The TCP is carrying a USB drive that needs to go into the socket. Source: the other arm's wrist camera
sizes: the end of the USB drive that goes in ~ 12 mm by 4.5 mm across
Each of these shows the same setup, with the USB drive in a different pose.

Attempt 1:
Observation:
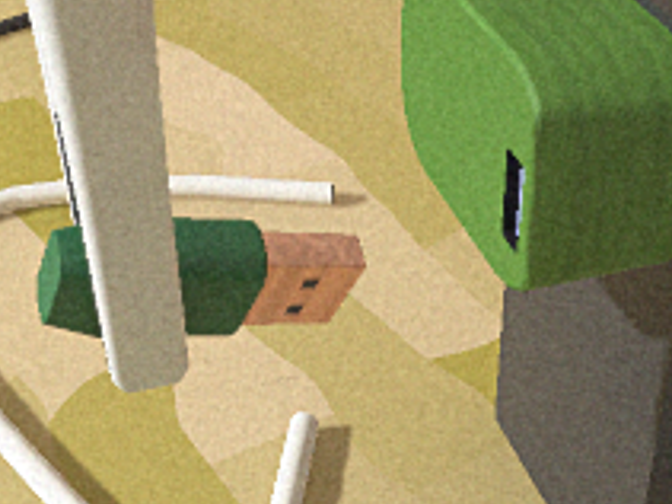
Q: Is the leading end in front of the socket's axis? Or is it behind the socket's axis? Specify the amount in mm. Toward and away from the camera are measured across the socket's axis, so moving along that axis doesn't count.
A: 9 mm in front
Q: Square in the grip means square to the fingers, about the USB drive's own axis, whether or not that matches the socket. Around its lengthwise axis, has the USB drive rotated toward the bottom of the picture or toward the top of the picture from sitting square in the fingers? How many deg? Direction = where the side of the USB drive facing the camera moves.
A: 21 degrees down
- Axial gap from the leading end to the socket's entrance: 25 mm

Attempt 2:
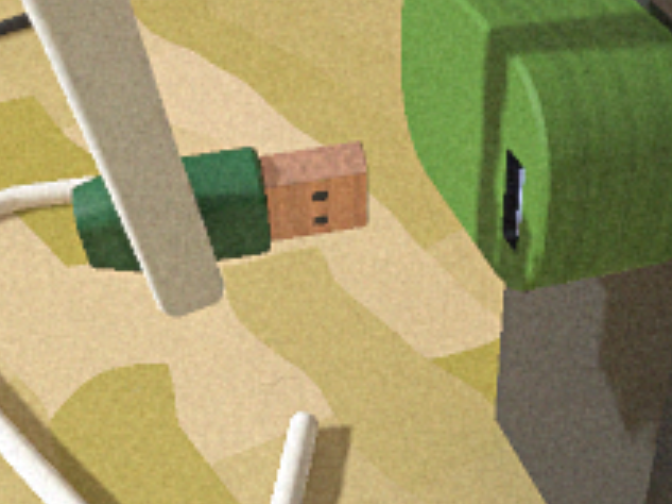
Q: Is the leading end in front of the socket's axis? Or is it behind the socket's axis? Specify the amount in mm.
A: 3 mm in front
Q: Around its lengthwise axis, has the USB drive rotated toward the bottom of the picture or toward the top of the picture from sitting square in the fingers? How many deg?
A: 22 degrees down
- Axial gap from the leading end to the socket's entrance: 19 mm

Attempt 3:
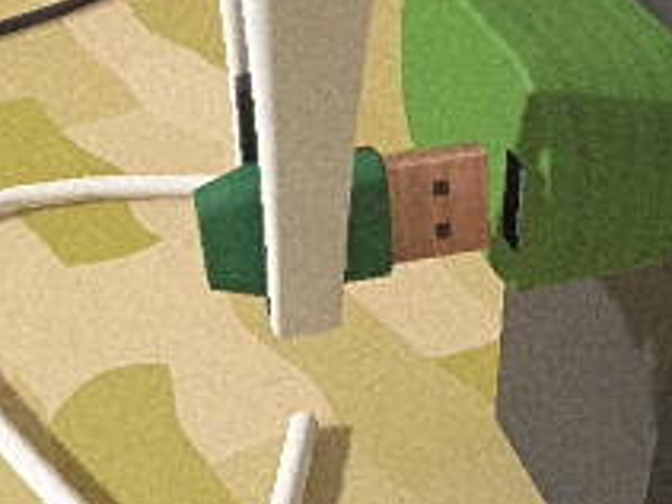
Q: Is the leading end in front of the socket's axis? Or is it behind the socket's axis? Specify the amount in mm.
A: 8 mm in front
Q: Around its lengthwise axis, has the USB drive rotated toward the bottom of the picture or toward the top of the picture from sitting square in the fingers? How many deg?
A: 30 degrees up
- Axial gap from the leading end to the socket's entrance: 6 mm

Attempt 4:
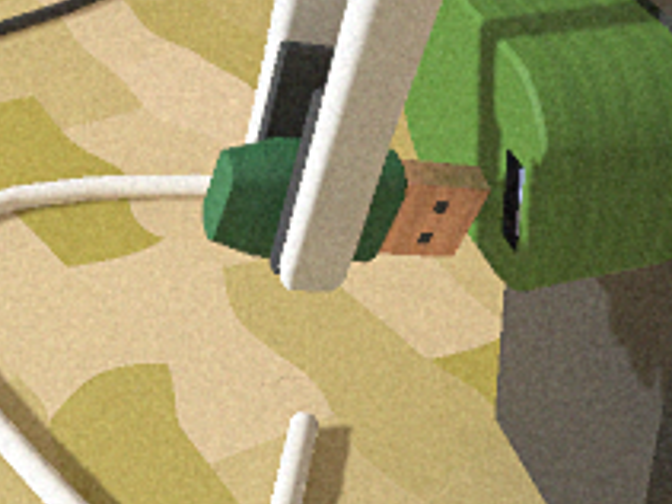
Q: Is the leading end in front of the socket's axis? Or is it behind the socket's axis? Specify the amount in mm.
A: 4 mm behind
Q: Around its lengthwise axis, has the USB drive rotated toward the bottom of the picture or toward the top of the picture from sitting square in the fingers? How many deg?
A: 13 degrees down
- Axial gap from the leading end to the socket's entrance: 5 mm

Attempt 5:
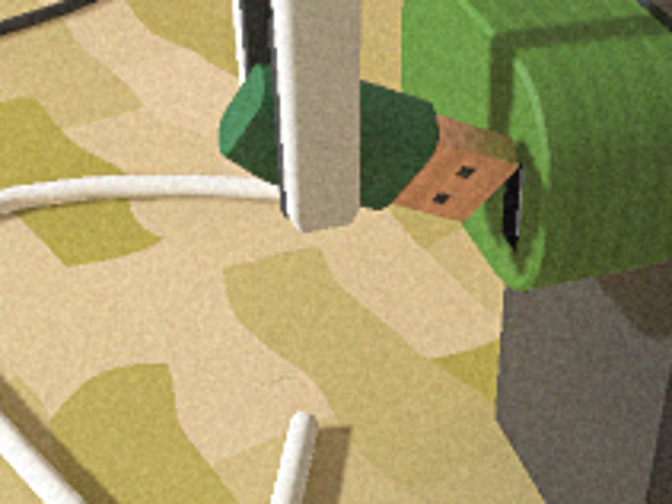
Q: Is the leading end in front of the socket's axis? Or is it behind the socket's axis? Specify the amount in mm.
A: 2 mm in front
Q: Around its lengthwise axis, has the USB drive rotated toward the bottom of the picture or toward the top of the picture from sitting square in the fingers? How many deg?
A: 23 degrees down
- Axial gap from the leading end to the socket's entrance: 3 mm

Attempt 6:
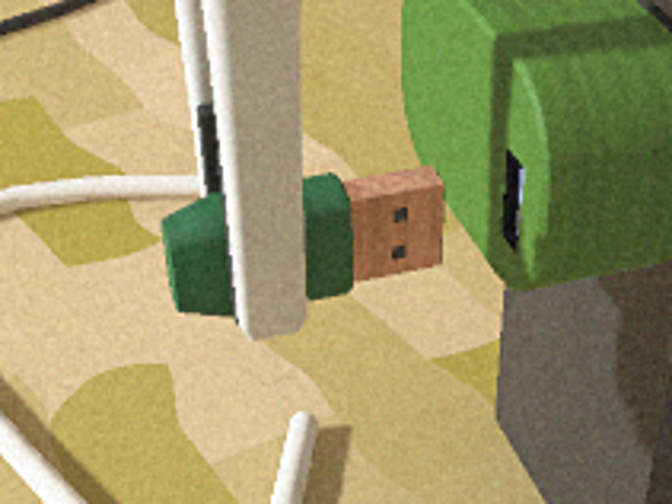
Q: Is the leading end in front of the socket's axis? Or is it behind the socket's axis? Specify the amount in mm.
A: 0 mm
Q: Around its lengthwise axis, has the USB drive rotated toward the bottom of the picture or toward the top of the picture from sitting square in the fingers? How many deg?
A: 0 degrees
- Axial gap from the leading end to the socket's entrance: 10 mm

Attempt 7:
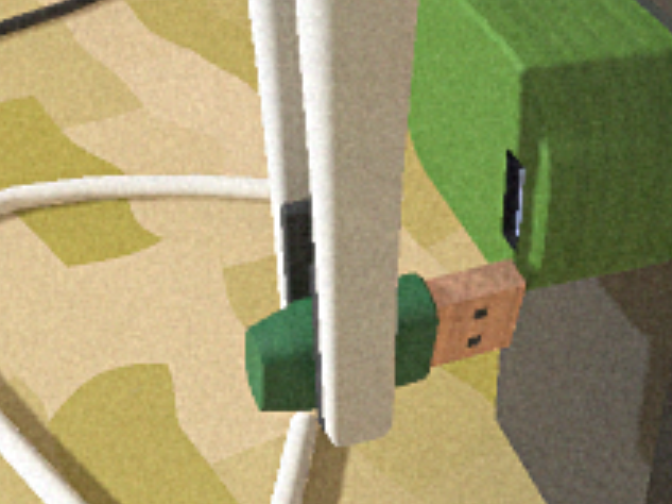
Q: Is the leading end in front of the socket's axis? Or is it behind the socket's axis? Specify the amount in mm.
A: 2 mm in front
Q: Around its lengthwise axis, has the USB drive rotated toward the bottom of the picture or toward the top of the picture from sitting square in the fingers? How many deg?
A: 14 degrees down
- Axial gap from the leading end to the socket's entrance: 3 mm

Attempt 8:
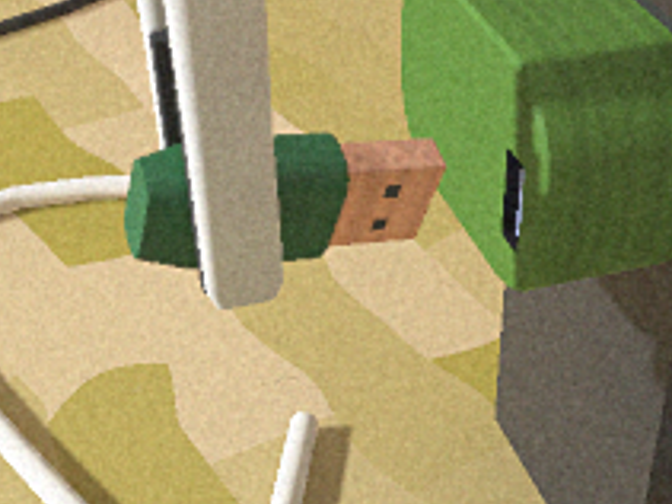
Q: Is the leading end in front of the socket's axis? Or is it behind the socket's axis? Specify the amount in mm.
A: 11 mm in front
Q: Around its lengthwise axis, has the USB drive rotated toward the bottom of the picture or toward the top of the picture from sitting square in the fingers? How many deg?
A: 21 degrees down
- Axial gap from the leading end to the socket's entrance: 14 mm
